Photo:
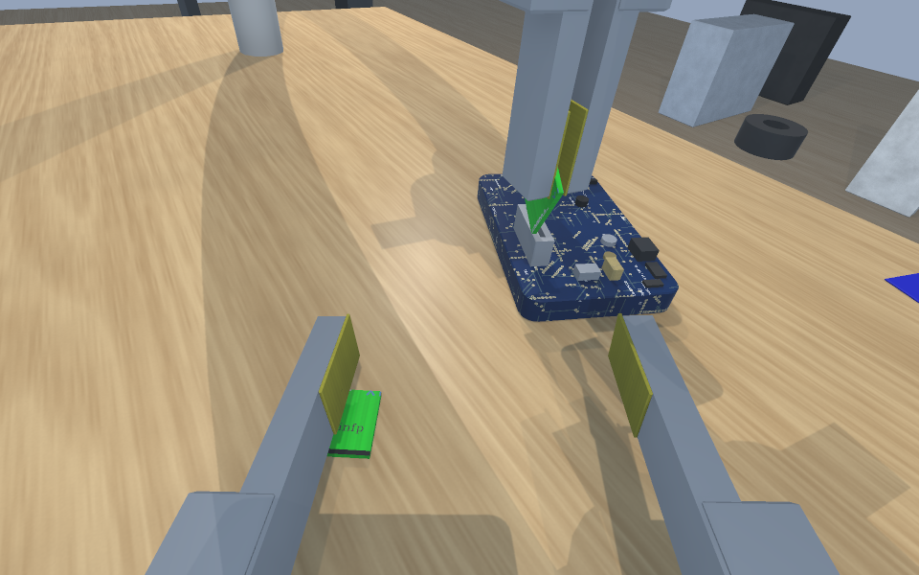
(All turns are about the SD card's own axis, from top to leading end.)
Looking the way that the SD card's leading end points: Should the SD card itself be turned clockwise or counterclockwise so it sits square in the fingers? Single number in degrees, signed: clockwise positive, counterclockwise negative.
-13
